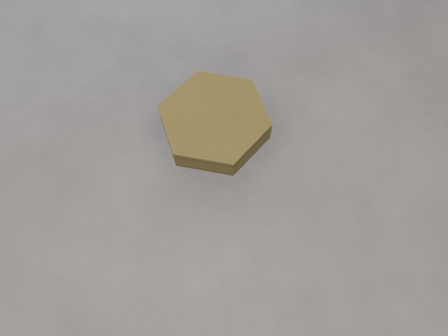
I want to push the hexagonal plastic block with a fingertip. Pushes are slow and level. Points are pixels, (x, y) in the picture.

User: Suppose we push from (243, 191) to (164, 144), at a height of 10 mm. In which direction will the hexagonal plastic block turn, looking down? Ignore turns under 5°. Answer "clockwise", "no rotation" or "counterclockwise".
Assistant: clockwise
